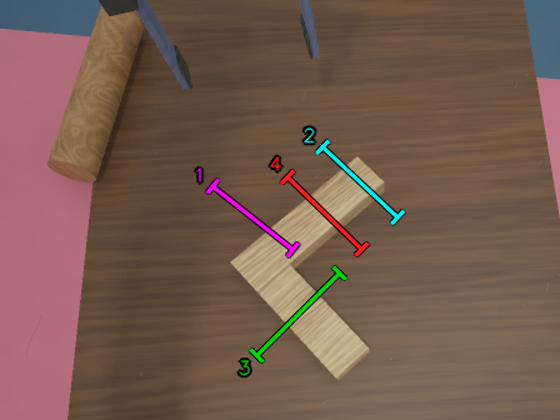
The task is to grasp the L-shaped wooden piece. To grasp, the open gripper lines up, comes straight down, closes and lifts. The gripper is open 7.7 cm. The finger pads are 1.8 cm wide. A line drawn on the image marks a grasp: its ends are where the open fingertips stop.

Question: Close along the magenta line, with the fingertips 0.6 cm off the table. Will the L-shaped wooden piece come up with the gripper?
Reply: No
